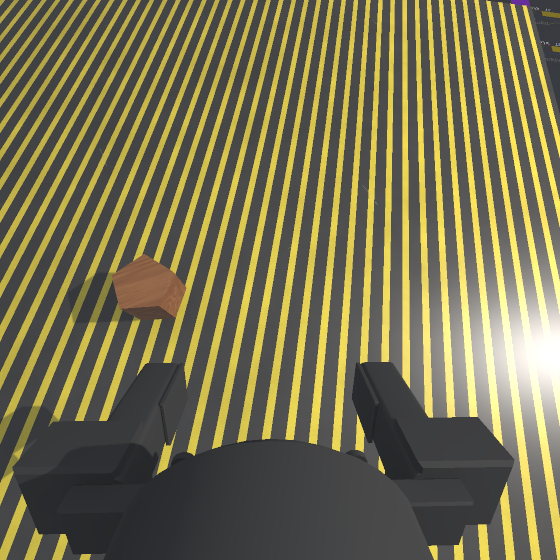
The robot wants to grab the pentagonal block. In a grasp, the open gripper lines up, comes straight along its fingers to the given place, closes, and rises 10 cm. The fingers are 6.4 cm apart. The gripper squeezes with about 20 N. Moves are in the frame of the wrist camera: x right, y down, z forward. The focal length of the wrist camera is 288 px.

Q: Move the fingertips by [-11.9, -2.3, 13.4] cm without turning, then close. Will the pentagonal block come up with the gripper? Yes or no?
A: Yes

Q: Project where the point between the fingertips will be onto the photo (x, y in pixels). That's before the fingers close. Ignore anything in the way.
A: [135, 297]

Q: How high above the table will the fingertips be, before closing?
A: 3.7 cm

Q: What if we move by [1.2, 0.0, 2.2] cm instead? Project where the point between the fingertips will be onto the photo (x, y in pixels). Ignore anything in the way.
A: [297, 364]

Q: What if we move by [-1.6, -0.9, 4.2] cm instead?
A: [243, 336]

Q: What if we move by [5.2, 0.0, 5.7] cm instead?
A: [362, 346]

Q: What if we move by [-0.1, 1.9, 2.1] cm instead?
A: [270, 405]
